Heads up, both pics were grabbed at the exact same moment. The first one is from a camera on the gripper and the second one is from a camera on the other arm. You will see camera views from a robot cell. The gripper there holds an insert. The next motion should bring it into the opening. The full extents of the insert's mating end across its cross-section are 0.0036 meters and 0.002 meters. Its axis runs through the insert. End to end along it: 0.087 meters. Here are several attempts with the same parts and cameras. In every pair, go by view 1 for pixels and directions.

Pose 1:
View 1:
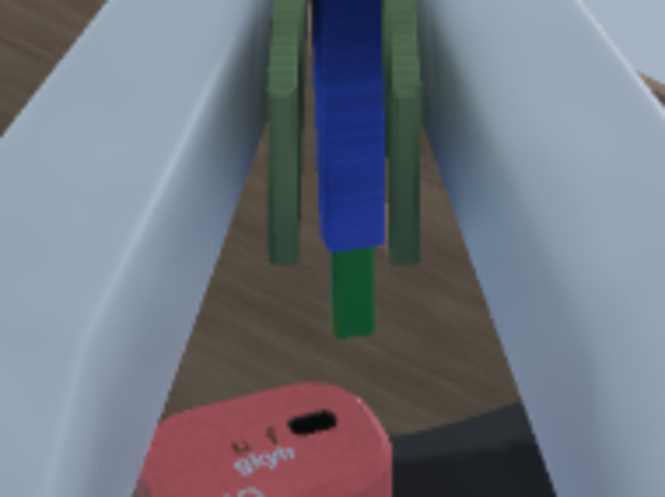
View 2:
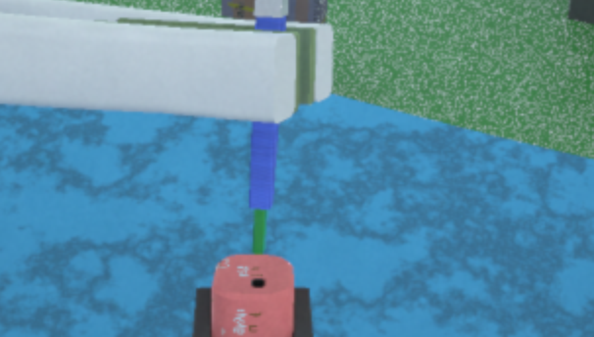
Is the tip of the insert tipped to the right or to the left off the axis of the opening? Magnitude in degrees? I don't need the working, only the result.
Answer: right, 1°
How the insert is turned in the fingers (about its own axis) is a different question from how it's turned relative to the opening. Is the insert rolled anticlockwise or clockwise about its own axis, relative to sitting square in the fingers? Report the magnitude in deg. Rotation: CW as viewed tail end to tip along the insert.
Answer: anticlockwise, 14°
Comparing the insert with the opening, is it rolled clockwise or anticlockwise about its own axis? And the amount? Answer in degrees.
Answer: clockwise, 8°
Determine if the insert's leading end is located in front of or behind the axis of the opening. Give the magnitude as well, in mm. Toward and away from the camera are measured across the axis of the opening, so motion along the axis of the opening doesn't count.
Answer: behind, 1 mm
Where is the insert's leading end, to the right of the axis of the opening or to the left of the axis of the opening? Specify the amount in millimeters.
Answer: right, 3 mm
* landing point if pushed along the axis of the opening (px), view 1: [353, 412]

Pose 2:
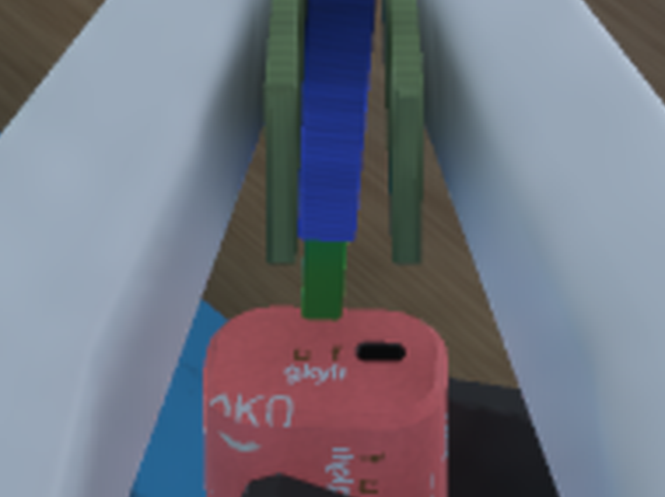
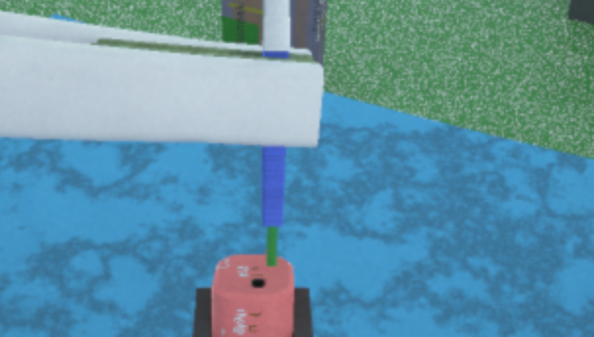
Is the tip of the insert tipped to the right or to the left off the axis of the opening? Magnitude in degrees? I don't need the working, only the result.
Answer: left, 3°
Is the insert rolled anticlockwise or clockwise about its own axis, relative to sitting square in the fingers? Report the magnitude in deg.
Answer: 0°
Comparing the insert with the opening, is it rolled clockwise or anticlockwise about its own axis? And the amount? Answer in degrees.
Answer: anticlockwise, 3°
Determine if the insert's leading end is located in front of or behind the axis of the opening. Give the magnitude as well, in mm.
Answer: behind, 3 mm
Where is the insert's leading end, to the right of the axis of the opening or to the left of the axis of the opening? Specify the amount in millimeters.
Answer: left, 5 mm
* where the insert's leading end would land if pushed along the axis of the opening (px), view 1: [321, 332]

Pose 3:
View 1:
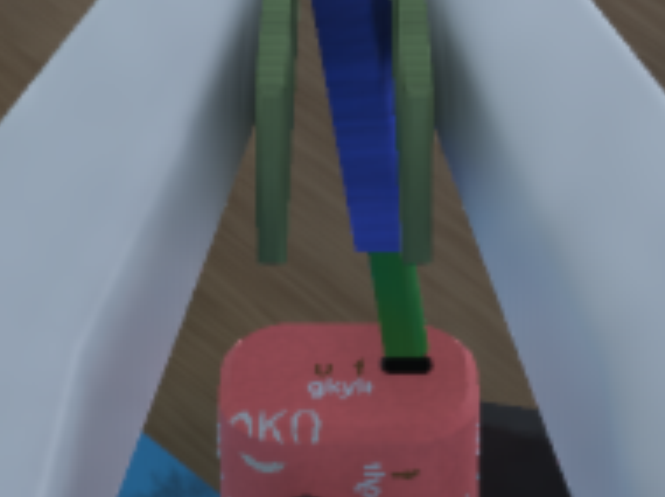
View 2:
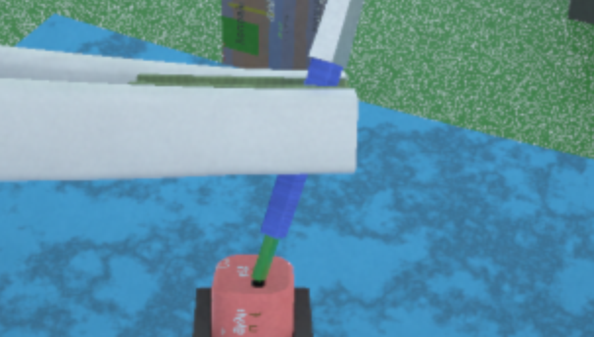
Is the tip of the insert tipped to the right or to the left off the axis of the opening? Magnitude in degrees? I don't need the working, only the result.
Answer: right, 10°
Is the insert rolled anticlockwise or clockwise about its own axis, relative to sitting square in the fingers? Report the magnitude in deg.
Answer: clockwise, 27°
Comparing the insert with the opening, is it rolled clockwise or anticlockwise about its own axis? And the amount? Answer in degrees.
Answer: clockwise, 25°
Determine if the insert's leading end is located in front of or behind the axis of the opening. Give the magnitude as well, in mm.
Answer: 0 mm
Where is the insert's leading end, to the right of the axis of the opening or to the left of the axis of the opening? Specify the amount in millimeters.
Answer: 0 mm
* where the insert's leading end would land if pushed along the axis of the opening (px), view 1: [406, 364]

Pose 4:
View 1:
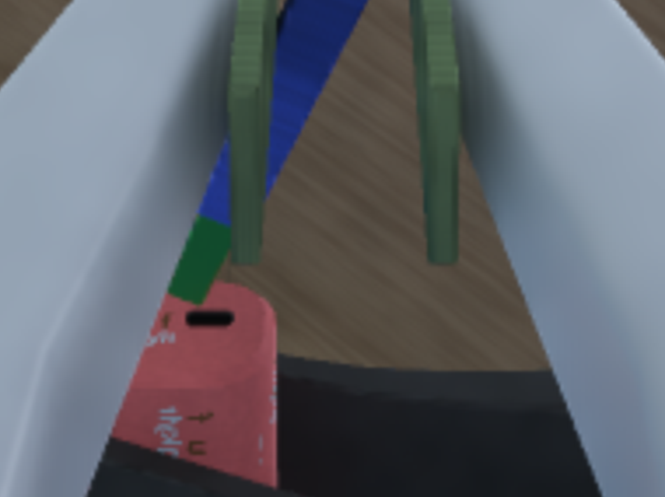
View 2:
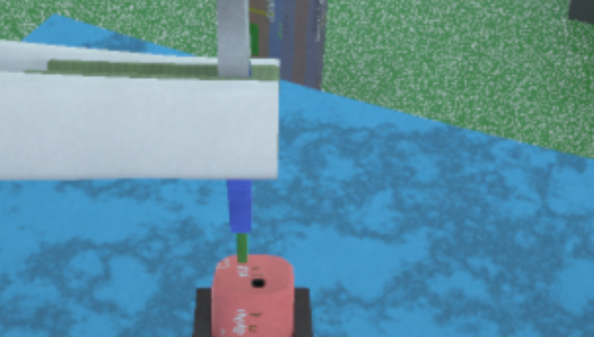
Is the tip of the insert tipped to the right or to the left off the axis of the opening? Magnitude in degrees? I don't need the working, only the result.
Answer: left, 24°
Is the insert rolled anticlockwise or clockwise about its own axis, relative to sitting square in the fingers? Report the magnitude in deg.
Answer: 0°
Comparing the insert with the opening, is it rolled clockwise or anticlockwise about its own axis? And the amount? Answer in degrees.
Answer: 0°
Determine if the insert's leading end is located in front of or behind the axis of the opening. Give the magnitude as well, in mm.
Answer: in front, 3 mm
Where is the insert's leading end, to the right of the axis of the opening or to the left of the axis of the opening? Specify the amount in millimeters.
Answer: left, 2 mm
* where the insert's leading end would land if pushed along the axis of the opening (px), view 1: [185, 338]

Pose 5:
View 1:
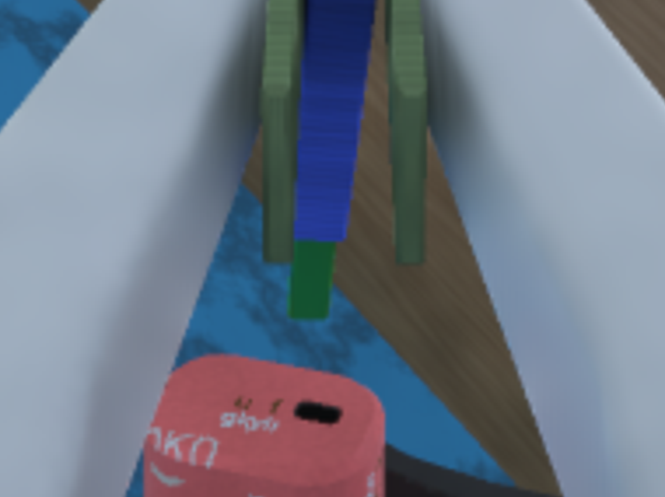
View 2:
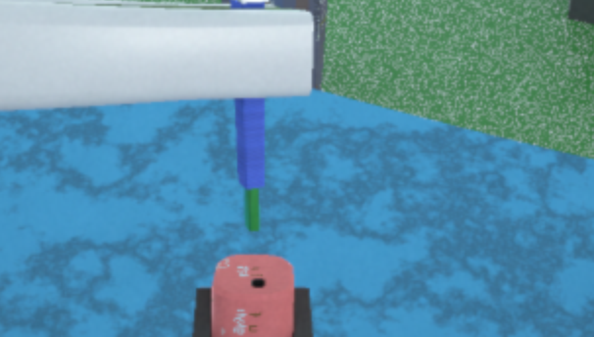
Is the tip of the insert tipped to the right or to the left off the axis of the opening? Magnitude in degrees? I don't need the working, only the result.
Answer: left, 4°
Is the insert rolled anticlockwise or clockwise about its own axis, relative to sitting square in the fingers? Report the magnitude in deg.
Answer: anticlockwise, 4°
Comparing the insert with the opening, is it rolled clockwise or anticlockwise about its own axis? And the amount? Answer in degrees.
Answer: anticlockwise, 20°
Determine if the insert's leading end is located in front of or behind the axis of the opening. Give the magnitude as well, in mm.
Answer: in front, 1 mm
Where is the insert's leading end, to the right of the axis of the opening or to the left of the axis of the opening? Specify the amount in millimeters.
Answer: left, 1 mm
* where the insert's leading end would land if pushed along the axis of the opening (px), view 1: [306, 420]

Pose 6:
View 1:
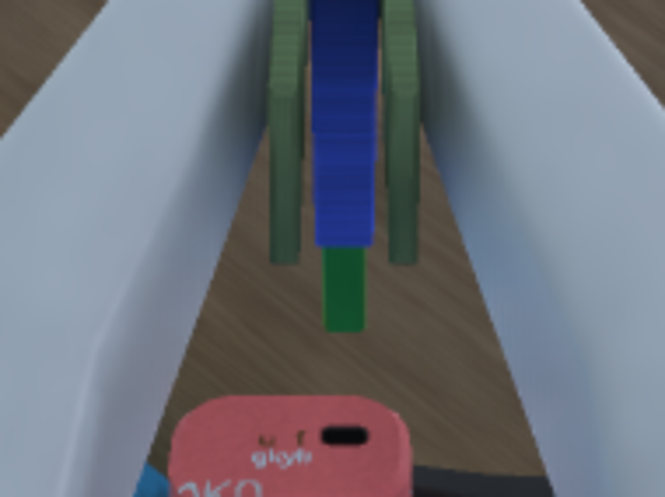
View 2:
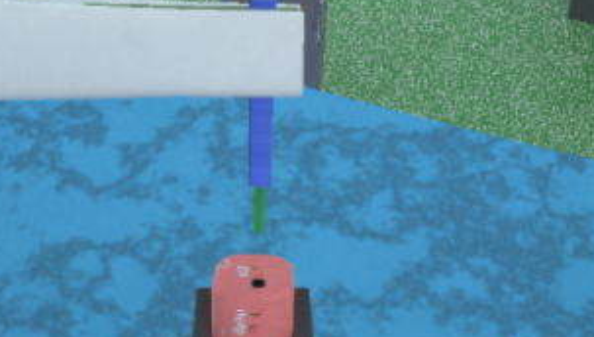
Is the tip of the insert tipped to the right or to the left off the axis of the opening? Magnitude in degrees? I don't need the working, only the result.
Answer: 0°
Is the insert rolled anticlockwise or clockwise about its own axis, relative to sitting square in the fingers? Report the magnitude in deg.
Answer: 0°
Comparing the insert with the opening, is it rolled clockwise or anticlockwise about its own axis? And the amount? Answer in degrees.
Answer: 0°
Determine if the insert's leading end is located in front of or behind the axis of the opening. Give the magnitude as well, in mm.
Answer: 0 mm
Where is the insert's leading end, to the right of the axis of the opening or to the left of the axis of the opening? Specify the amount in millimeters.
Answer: 0 mm
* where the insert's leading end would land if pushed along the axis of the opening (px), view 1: [344, 435]
